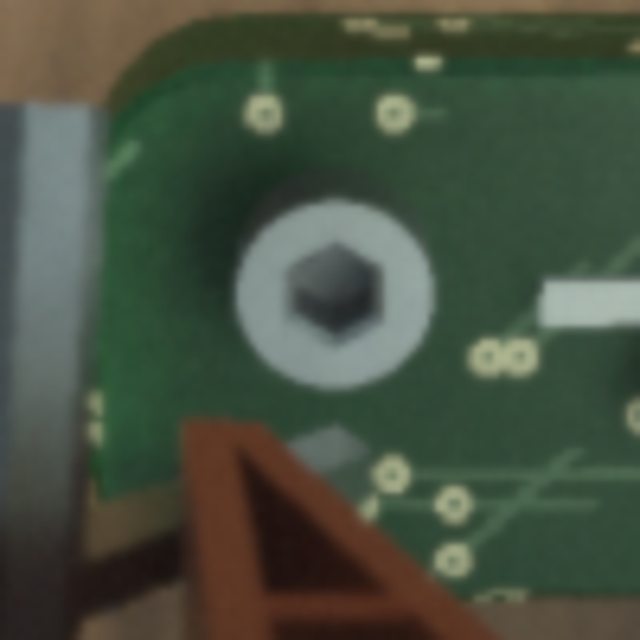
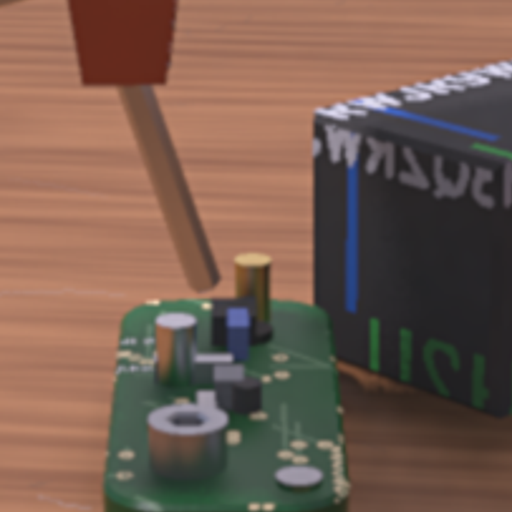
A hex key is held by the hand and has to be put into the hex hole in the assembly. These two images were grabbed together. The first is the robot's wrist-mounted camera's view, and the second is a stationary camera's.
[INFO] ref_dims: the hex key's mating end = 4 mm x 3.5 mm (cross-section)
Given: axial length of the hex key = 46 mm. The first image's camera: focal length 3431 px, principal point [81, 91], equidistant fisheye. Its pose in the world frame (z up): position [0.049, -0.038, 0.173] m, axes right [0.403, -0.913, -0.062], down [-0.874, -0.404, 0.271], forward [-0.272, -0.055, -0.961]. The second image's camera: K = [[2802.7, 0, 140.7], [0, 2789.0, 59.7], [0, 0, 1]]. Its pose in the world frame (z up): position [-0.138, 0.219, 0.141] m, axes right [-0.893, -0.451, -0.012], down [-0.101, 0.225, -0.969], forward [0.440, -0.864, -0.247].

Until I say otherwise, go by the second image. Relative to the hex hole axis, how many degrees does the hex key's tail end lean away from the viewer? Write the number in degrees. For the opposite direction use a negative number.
-14
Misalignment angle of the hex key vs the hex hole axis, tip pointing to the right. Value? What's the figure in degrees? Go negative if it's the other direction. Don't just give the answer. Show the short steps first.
Tip at [206, 284]
20 mm back along its center line: [155, 144]
If it were straight, that would be at [205, 121]
The difference has a component of 49.7 px to the left
At about 8.68 px/mm, that's 49.7 / 8.68 = 5.7 mm
Its tail end leans asin(5.7 / 20) = 17° that way, so its tip points to the right
Final answer: 17
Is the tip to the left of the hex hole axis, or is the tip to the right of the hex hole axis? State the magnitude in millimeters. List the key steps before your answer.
Tip at [206, 284], hex hole at [187, 419]
Gap along the axis ≈ 16.9 mm
Pushed straight in, it lands at [206, 419]
Its miss has a component of 19.1 px to the right
Scale that way ≈ 8.39 px/mm
Offset = 19.1 / 8.39 = 2.3 mm
Final answer: 2.3 mm right
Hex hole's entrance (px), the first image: [335, 295]
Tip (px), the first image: [336, 471]
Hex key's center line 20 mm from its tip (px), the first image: [218, 516]
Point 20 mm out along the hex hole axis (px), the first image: [338, 448]
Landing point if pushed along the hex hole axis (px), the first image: [333, 340]
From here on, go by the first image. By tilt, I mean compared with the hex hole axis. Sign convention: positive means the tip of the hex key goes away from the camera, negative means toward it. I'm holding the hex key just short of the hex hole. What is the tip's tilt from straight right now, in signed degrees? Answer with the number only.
17
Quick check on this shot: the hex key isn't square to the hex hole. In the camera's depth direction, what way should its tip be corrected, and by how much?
Toward the camera, 17°
